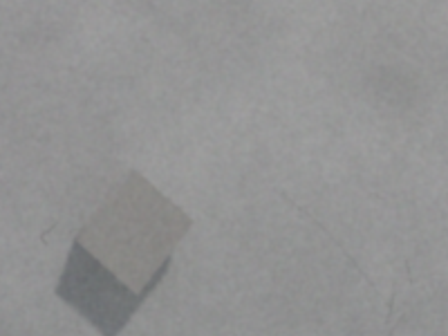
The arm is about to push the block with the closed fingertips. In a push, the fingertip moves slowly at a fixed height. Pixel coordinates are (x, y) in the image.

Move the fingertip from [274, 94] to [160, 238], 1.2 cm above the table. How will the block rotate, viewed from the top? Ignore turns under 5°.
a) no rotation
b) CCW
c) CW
c
